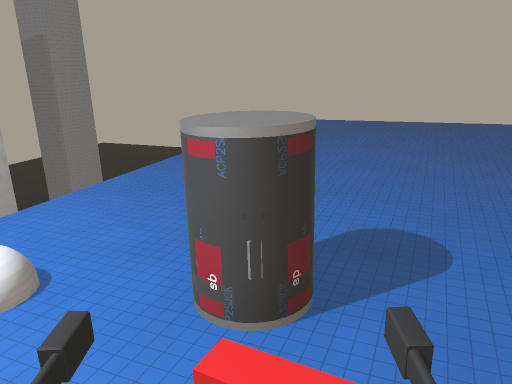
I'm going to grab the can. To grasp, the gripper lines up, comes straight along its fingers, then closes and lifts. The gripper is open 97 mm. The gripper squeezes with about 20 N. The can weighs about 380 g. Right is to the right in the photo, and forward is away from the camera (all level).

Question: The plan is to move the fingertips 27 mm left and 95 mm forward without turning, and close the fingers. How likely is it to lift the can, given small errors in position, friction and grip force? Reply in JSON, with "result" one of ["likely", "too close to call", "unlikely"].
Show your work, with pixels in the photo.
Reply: Open fingertips: [109, 224] and [284, 221]
Their height above the table: 55 mm
Way in: a finger hits the can at [286, 223].
Answer: {"result": "unlikely"}

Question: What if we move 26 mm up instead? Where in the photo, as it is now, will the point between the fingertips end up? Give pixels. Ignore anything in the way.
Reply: [234, 253]

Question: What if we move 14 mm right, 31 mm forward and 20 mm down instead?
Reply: [275, 320]

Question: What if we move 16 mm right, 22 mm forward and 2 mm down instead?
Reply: [281, 293]
